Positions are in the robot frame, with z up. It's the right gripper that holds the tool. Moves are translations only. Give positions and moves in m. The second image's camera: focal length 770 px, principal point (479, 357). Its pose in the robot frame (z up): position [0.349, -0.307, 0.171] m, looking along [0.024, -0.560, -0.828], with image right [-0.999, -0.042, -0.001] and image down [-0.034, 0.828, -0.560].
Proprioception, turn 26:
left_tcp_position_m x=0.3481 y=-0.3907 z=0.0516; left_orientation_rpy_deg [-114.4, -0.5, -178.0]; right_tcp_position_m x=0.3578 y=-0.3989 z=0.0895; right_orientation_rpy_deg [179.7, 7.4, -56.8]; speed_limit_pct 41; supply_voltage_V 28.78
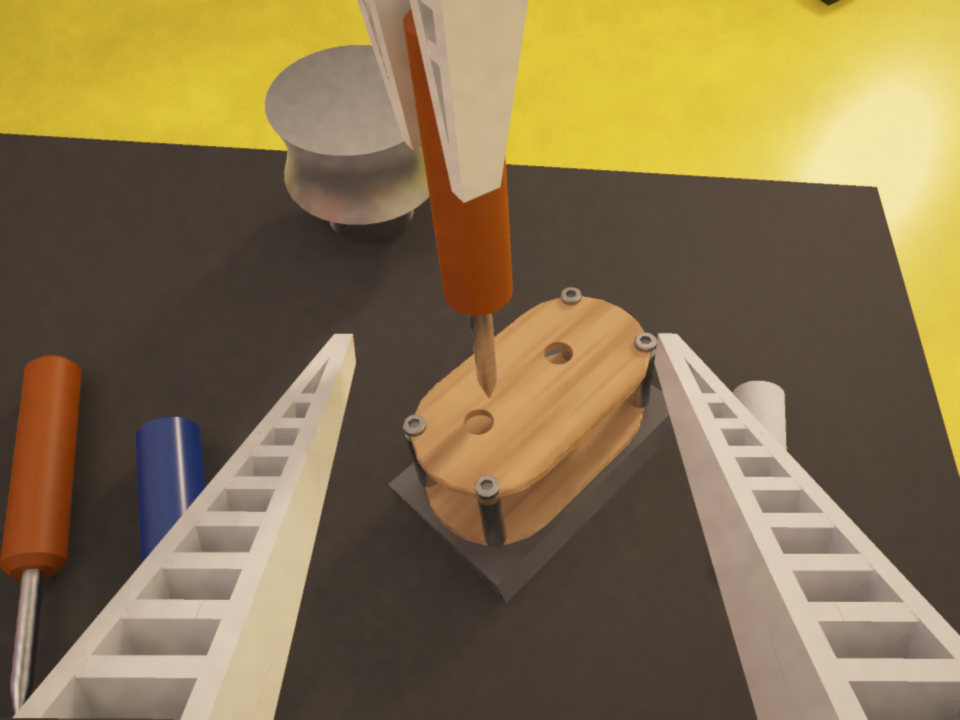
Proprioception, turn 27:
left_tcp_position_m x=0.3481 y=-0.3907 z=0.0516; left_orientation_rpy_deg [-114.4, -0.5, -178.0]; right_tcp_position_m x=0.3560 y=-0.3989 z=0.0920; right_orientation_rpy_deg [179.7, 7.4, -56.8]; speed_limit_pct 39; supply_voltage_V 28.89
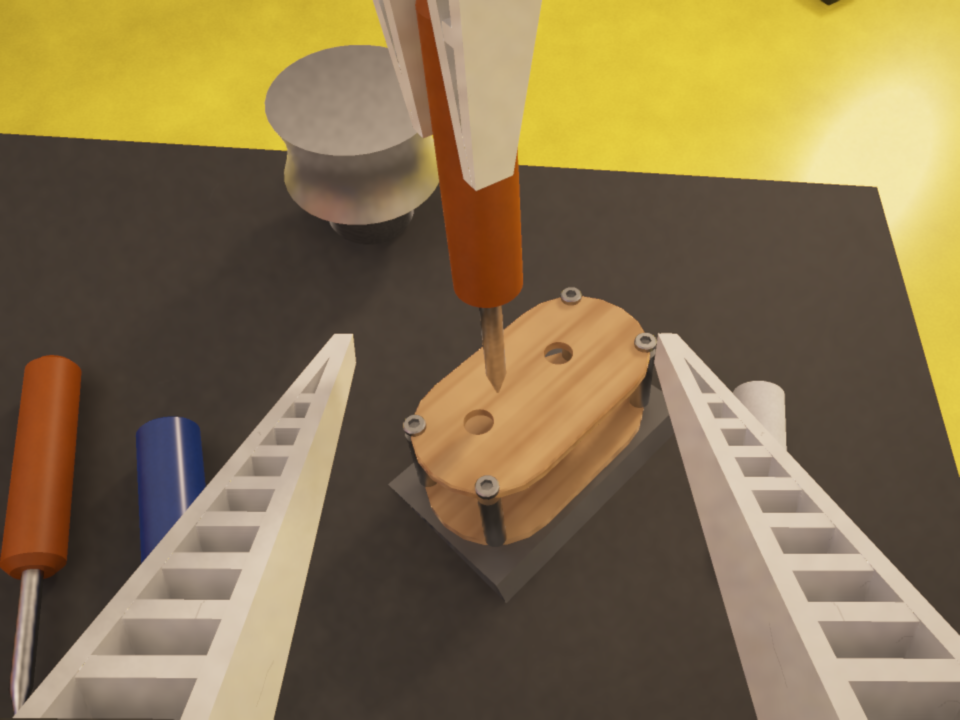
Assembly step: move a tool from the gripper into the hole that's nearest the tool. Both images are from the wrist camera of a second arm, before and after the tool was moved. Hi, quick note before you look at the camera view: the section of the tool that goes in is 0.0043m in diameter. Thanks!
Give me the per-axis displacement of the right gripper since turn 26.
x=-0.0018 y=0.0000 z=0.0025
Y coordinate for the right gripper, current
-0.3989 m
